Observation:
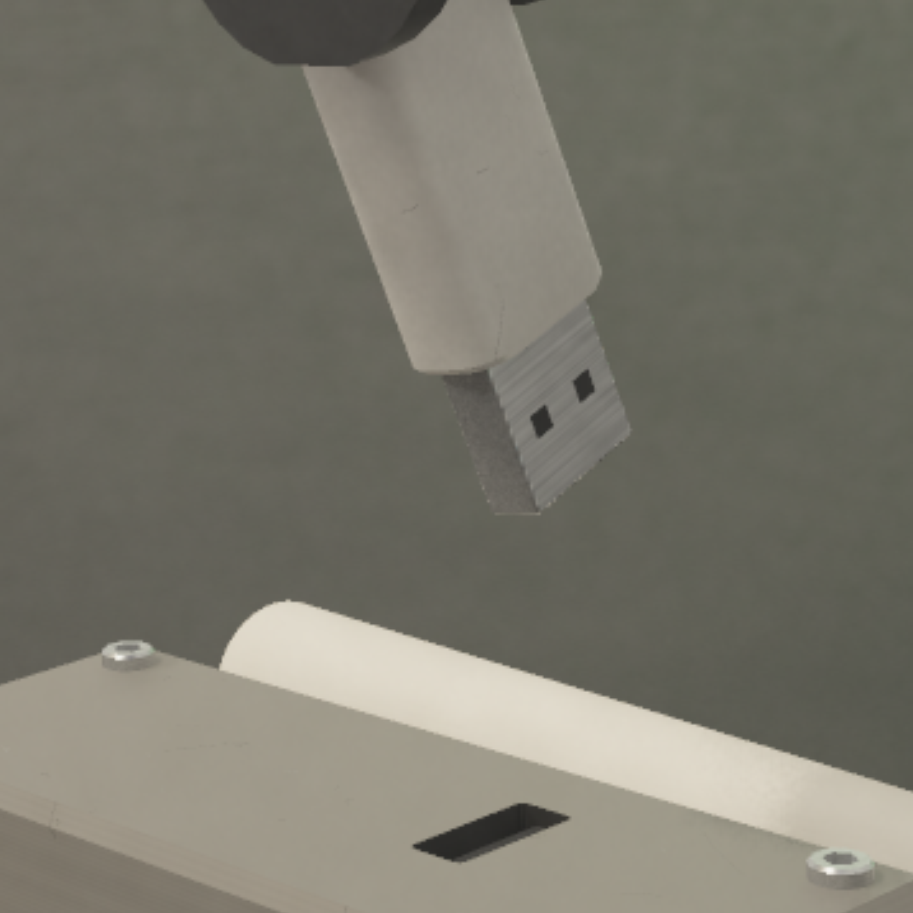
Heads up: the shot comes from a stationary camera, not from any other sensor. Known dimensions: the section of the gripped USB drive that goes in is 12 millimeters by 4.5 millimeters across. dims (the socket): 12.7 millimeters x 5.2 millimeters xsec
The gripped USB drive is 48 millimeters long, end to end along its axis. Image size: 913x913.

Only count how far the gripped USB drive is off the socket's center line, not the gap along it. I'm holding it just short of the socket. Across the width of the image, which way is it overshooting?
To the right.
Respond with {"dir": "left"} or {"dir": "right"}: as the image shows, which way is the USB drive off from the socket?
{"dir": "right"}
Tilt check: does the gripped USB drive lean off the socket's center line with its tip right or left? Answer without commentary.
right
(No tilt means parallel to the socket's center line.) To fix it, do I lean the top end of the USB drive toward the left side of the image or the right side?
Right side
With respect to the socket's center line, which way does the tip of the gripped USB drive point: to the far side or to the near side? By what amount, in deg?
far side, 8°
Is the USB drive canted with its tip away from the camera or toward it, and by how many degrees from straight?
Tip away from the camera, 8°
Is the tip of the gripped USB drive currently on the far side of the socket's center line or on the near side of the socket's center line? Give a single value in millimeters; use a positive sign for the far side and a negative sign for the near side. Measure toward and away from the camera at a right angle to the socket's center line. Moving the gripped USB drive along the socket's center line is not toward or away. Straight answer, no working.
-1.2
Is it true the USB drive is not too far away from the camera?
Yes
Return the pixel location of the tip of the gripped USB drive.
(562, 474)
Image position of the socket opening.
(491, 832)
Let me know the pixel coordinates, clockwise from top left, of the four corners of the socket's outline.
(407, 846), (521, 801), (574, 817), (460, 864)
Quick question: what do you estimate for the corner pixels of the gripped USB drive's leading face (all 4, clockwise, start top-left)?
(490, 515), (585, 434), (634, 433), (539, 516)
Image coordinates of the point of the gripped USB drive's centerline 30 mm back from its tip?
(426, 91)
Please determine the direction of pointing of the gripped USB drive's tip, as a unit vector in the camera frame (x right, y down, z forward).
[0.37, 0.86, 0.35]
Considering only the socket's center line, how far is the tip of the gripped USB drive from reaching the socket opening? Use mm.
28.0 mm
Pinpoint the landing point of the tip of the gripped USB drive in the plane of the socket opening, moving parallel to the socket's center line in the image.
(564, 838)
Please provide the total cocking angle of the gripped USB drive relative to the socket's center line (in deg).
19°
